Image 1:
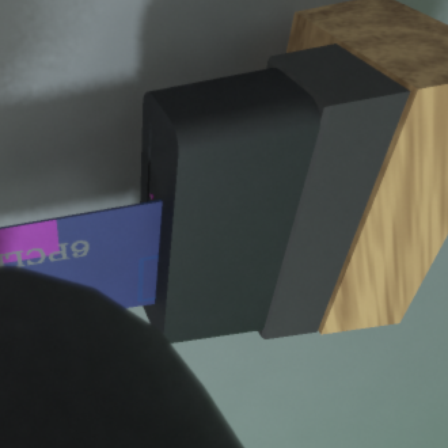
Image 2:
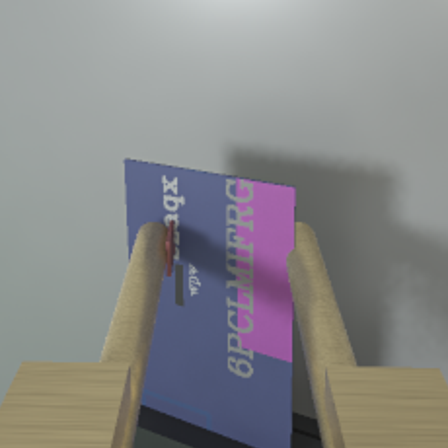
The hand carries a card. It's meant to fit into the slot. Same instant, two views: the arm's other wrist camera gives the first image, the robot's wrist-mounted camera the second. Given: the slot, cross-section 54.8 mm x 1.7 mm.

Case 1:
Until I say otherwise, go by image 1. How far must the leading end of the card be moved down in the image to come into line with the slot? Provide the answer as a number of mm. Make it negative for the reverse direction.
-22.5

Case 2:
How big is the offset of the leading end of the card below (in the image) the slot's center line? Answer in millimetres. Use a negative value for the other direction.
22.5

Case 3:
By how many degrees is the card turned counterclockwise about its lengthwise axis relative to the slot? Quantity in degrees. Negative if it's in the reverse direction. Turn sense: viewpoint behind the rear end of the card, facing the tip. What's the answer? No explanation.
-1

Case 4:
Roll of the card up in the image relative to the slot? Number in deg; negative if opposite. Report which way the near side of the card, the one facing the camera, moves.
-1

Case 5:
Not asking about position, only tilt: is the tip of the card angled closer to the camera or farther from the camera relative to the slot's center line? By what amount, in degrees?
0°

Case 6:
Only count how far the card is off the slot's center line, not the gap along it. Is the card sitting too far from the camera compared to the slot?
Yes

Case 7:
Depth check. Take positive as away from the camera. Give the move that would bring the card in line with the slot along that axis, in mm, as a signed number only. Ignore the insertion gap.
-8.2

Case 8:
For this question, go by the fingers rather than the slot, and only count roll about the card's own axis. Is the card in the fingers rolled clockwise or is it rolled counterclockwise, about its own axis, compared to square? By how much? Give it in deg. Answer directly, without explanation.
clockwise, 25°
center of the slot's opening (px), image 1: [148, 189]
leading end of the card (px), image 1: [158, 256]
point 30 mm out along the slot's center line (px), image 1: [59, 204]
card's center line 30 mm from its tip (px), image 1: [70, 270]
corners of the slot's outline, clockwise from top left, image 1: [149, 123], [151, 126], [147, 244], [145, 240]
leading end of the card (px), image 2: [208, 429]
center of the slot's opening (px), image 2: [283, 426]
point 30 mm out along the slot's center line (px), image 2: [285, 342]
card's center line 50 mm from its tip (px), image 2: [206, 285]
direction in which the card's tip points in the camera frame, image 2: [0.02, 0.98, 0.22]
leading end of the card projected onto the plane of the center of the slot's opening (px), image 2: [208, 429]
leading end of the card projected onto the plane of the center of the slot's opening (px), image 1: [158, 256]

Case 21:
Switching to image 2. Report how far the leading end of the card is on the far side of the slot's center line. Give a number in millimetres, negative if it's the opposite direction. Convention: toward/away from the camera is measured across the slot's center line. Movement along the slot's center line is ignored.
-2.9

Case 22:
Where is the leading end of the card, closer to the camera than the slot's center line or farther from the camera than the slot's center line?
closer

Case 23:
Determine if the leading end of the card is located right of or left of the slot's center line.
left

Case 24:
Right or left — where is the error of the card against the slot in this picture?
Left
